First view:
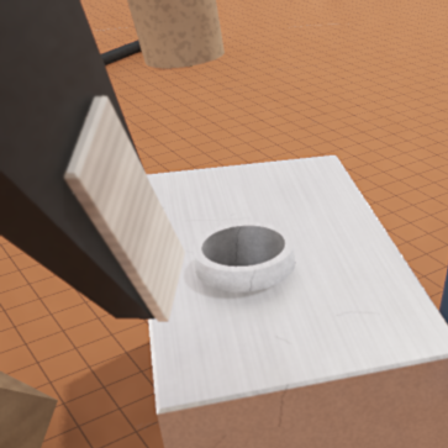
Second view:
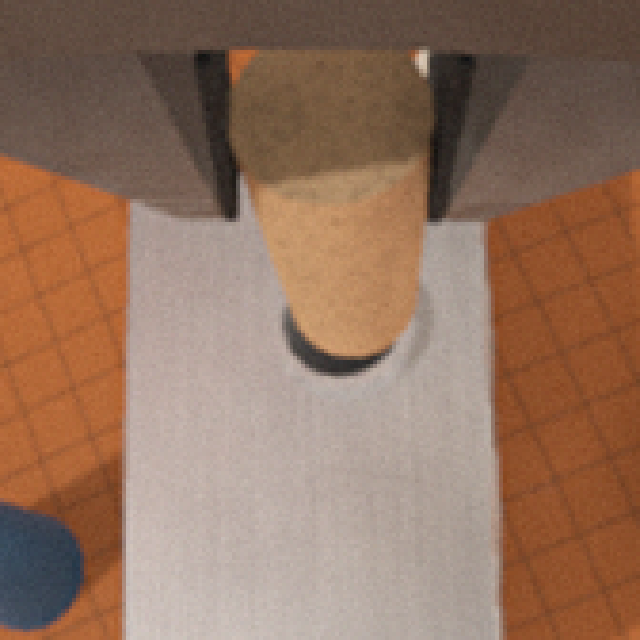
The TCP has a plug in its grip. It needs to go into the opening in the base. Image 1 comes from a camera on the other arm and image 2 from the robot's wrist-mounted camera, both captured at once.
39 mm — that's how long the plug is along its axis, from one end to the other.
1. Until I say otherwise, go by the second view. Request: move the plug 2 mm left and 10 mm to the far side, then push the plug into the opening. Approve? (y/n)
No. Swing the plug's rear end 4 deg left and 4 deg to the far side, pivoting on its leading end. Then make that move, and guide it straight in.
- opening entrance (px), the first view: [243, 245]
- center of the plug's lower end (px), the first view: [185, 56]
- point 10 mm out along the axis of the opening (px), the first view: [238, 190]
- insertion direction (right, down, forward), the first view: [-0.03, 0.82, 0.57]
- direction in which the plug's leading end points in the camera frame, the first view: [0.07, 0.83, 0.56]
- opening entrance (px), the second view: [341, 320]
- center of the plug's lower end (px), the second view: [353, 296]
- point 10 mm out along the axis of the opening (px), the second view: [329, 289]
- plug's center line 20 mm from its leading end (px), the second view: [343, 217]
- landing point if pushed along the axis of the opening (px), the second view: [386, 387]
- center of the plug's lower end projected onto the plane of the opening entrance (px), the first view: [208, 225]
